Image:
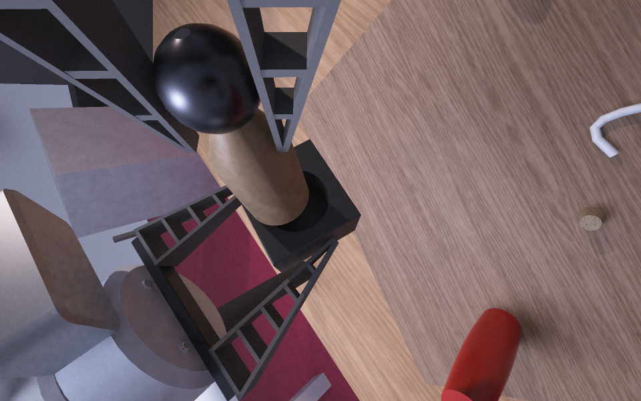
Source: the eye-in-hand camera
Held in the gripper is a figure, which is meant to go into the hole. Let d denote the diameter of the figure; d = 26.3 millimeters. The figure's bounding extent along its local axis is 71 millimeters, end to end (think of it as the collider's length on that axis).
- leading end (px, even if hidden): (278, 197)
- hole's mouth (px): (295, 199)
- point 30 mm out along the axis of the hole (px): (286, 166)

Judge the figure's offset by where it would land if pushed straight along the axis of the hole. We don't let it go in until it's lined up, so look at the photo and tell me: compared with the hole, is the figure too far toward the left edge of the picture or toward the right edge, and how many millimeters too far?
Toward the left edge, 6.5 mm

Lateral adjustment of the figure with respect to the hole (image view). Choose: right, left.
Right
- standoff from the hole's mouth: 2.7 mm
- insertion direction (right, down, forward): [0.00, 0.36, 0.93]
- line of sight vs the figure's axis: 31.8 deg

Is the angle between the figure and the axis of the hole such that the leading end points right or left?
right

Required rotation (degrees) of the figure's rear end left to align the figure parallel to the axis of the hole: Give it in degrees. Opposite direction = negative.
-5.0
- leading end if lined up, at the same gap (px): (294, 197)

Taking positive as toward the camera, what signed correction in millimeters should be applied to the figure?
+2.3 mm

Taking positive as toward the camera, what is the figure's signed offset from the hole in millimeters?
-2.3 mm

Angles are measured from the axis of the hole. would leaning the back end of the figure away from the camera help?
no
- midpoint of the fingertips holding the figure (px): (238, 143)
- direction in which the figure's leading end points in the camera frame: [0.12, 0.44, 0.89]
